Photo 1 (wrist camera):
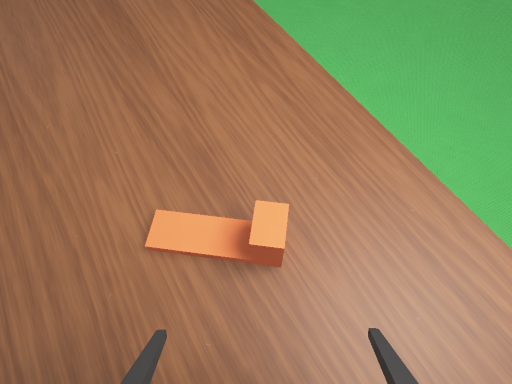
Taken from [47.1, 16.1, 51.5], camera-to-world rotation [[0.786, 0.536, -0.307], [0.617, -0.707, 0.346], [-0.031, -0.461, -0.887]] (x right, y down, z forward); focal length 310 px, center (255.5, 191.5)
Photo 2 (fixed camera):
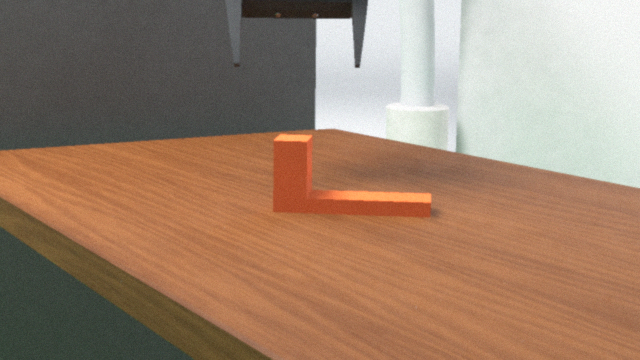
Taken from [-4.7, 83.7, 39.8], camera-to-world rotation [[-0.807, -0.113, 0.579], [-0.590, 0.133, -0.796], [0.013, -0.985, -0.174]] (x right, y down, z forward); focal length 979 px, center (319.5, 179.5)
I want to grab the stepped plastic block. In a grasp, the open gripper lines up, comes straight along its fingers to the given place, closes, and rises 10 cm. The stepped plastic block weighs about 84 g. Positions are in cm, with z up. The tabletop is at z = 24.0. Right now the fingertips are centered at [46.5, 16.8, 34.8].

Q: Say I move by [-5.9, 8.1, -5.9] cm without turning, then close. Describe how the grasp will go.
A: It's held firmly, and lifts cleanly.
